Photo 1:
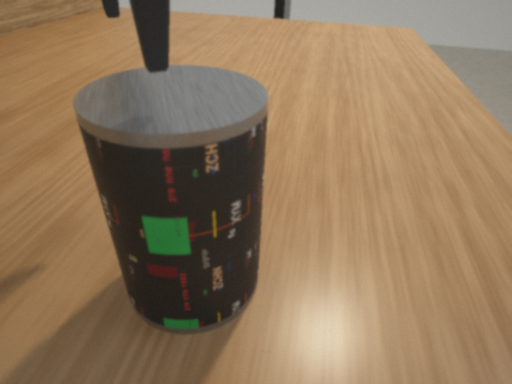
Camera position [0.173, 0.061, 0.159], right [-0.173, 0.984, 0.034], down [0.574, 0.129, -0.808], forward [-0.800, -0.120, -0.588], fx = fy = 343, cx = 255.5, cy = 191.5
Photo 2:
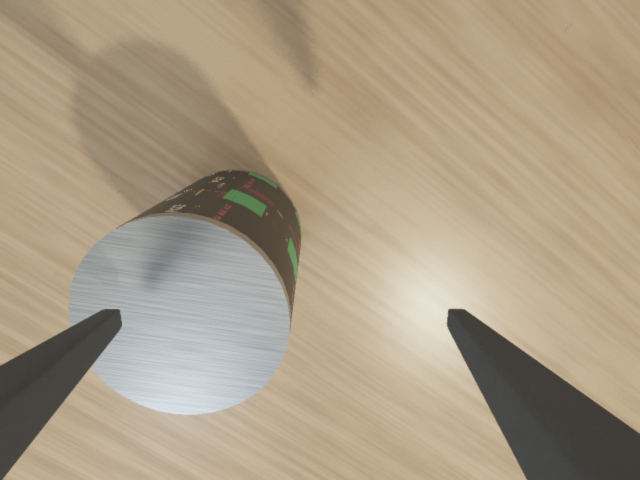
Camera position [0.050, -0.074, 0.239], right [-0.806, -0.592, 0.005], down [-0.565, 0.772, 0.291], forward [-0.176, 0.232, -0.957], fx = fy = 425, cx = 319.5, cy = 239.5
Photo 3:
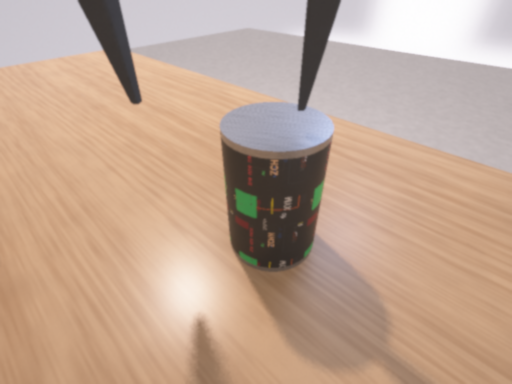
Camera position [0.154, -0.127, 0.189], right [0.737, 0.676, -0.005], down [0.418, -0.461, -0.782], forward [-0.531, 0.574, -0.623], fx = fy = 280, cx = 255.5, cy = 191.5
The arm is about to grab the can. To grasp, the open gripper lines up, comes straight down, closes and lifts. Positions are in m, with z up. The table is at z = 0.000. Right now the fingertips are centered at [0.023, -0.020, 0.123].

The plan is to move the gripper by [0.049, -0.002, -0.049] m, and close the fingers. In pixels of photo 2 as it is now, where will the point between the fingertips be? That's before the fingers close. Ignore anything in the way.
[193, 189]

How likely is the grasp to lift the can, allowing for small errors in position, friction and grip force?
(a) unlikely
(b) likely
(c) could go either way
a

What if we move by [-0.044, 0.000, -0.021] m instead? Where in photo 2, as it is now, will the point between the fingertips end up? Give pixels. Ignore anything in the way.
[386, 353]

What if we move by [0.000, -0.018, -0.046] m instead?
[318, 230]

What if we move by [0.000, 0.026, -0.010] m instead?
[242, 360]

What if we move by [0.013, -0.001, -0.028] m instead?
[262, 260]
